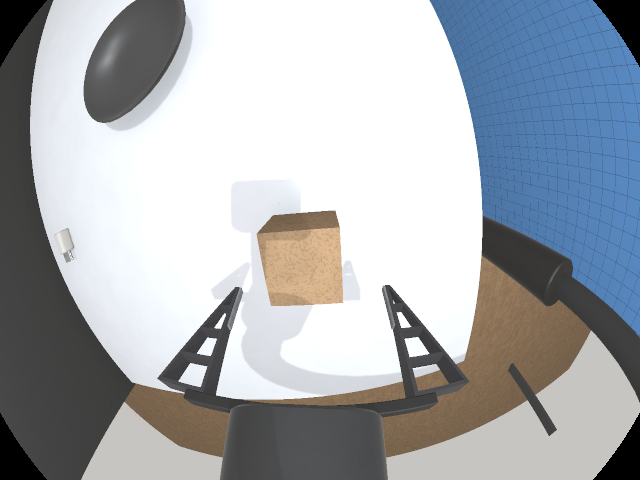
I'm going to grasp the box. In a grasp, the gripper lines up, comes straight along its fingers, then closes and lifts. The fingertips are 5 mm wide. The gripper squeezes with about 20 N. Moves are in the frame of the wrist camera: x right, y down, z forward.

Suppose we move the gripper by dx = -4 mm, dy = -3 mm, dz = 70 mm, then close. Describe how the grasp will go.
It's held firmly, and lifts cleanly.
